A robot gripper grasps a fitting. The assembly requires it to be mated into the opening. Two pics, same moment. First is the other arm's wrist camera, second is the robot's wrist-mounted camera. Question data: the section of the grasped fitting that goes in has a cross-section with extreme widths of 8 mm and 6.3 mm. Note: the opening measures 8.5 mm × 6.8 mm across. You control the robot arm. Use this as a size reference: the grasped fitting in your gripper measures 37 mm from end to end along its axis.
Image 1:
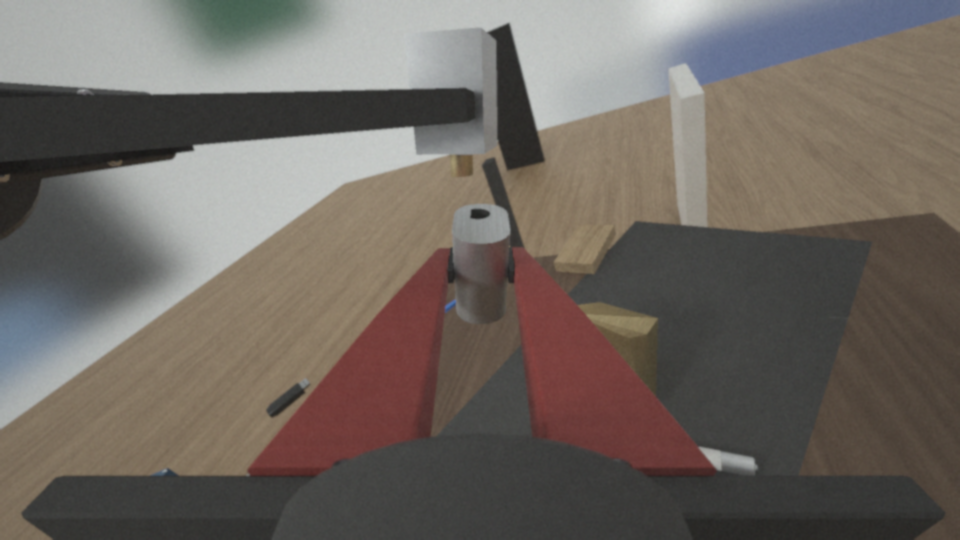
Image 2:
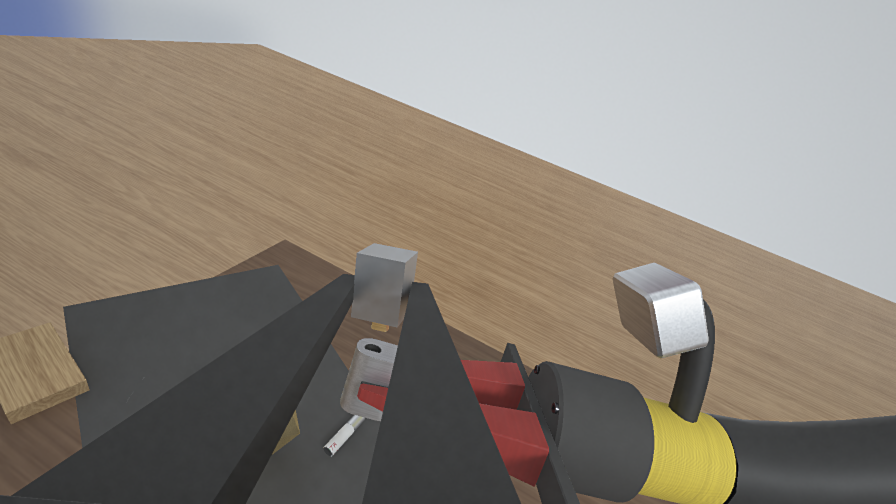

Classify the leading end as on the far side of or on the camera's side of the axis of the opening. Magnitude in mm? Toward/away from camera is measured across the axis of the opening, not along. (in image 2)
camera's side, 5 mm

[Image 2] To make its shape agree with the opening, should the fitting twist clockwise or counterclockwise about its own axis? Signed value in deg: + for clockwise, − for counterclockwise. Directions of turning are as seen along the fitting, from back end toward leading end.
-12

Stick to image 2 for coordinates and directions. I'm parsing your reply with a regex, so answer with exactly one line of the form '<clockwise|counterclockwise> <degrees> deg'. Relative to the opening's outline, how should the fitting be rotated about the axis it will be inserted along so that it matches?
counterclockwise 12 deg

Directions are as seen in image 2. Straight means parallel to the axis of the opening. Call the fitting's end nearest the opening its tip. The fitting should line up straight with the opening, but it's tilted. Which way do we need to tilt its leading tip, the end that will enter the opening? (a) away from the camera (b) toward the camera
b

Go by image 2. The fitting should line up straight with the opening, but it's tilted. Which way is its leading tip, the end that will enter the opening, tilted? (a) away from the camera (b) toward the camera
a

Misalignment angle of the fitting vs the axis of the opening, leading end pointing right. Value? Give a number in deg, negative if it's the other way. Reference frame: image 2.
10

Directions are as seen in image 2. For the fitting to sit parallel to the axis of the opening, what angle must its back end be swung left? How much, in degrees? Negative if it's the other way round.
-10
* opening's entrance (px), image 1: (477, 213)
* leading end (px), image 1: (460, 175)
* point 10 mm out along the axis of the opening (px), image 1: (477, 185)
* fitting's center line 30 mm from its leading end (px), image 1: (454, 66)
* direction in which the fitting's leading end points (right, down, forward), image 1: [0.03, 0.91, 0.41]
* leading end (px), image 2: (380, 328)
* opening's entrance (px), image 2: (373, 348)
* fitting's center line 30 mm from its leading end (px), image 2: (387, 267)
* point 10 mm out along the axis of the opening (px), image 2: (378, 330)
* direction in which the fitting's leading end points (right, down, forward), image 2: [-0.15, 0.96, 0.25]
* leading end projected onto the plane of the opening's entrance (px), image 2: (372, 354)
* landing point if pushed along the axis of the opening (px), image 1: (462, 214)

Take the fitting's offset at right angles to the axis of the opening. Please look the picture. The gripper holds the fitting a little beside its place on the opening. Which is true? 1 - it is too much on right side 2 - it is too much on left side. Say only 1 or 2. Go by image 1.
2

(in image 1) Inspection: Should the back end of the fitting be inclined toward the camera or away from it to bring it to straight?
The back end should be inclined 10° toward the camera.

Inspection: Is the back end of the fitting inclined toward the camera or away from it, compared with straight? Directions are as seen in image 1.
The back end is inclined 10° away from the camera.
